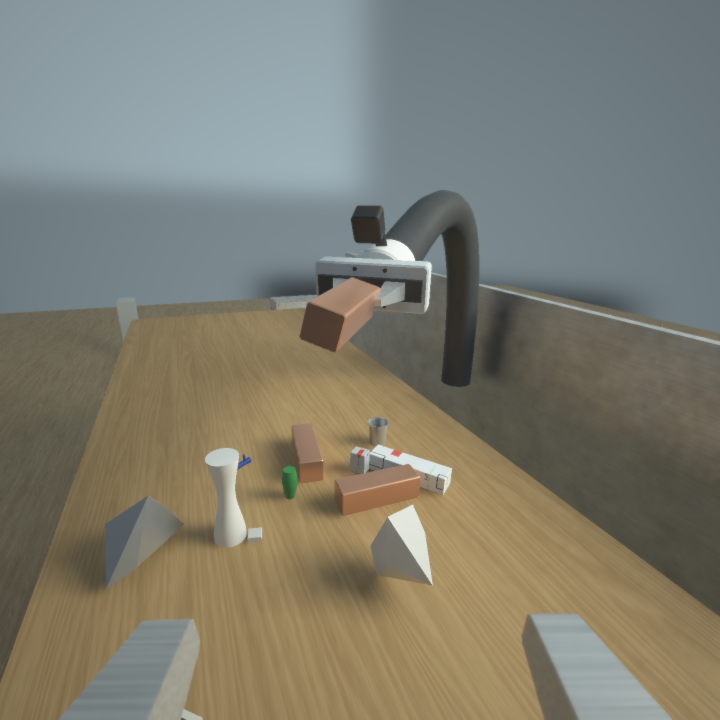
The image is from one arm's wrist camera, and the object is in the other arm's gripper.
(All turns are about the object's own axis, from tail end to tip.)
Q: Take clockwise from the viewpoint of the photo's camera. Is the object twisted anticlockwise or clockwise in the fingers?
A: clockwise
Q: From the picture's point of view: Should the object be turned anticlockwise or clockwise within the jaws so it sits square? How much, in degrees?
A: 16° anticlockwise
